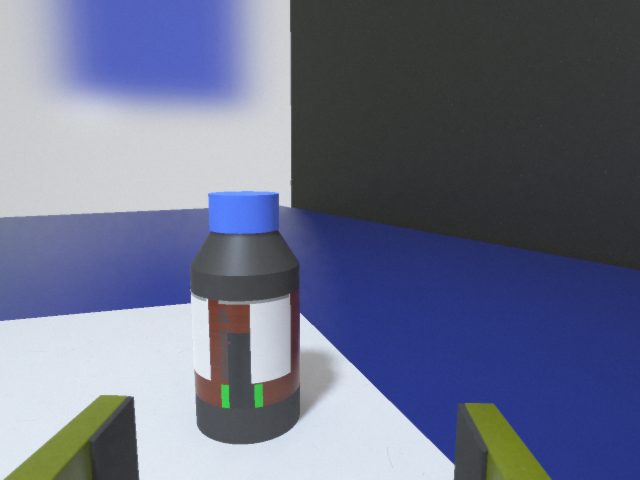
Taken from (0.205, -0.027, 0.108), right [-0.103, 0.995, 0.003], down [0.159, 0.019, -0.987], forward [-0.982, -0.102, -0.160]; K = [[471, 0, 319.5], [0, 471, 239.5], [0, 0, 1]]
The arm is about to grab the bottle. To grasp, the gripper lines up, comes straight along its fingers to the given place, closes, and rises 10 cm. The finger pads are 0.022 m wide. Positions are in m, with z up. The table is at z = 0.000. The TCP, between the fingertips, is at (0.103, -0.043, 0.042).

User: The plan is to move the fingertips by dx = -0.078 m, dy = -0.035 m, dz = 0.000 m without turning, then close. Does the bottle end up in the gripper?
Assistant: Yes.

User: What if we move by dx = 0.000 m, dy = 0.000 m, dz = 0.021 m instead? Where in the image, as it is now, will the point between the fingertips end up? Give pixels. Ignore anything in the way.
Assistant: (293, 359)

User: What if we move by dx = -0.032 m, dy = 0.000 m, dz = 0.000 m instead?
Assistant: (309, 381)

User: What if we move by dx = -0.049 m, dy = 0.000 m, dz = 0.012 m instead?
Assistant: (316, 326)

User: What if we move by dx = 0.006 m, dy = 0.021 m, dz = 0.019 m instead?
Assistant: (384, 384)
